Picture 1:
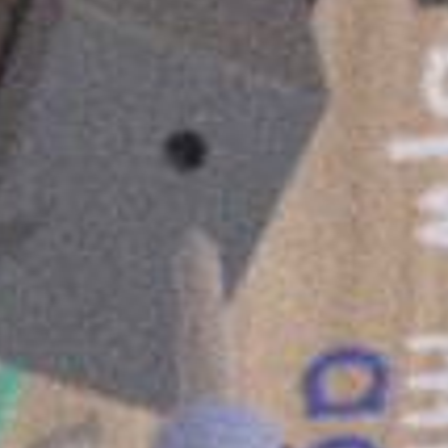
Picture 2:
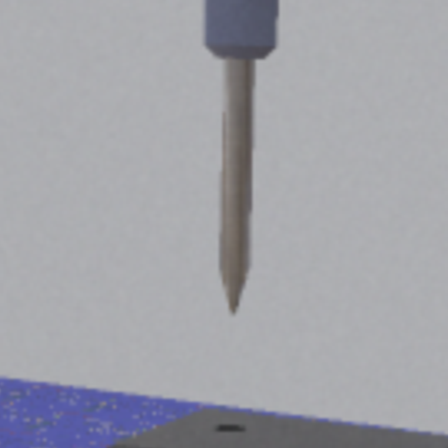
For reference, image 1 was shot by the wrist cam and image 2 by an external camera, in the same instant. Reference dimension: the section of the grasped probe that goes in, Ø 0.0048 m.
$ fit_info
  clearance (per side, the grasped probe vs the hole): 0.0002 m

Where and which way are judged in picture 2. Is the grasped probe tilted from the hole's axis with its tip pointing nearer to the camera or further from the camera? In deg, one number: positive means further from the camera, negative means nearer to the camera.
0
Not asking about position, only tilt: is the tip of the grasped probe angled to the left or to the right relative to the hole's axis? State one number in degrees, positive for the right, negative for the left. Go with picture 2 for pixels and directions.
0
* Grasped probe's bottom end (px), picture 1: (191, 225)
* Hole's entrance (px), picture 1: (184, 151)
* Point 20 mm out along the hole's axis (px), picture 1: (191, 238)
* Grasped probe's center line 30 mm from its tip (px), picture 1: (205, 381)
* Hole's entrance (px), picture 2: (230, 428)
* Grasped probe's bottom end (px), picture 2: (233, 314)
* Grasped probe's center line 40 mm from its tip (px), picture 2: (240, 56)
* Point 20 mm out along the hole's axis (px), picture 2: (234, 298)
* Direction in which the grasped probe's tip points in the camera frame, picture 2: [-0.02, 1.00, -0.05]
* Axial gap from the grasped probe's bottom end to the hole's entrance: 17.5 mm
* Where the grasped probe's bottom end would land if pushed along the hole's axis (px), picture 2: (229, 428)
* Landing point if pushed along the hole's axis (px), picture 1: (185, 150)
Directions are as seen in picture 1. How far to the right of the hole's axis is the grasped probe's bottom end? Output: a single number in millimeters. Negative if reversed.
0.1
